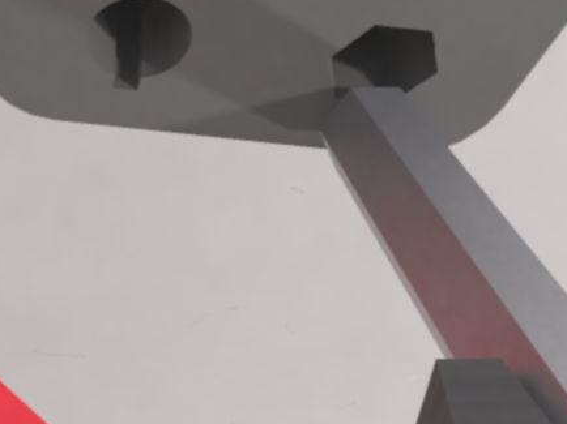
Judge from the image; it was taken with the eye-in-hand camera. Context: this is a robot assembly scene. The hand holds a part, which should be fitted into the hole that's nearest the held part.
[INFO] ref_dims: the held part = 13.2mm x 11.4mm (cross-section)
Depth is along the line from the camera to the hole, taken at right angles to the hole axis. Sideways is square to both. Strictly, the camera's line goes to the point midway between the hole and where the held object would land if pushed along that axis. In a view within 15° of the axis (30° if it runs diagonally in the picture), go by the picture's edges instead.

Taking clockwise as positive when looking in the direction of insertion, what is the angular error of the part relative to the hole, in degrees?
-7°
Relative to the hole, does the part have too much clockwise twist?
No.
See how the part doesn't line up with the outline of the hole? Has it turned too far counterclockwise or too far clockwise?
counterclockwise
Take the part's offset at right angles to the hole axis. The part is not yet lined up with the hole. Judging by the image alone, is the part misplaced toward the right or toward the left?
Toward the left
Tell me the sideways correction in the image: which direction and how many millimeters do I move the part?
Right, 2.9 mm
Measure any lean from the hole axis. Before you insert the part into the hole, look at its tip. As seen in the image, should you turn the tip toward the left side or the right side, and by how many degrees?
The right side, 13 degrees
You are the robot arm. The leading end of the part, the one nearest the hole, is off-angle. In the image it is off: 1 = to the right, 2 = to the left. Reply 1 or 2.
2
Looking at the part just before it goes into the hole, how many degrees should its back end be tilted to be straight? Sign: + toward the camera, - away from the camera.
-24°
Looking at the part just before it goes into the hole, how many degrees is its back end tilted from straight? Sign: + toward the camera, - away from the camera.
+24°
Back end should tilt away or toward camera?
away
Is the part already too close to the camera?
No
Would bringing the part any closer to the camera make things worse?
No
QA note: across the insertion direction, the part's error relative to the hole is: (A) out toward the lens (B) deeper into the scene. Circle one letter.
B
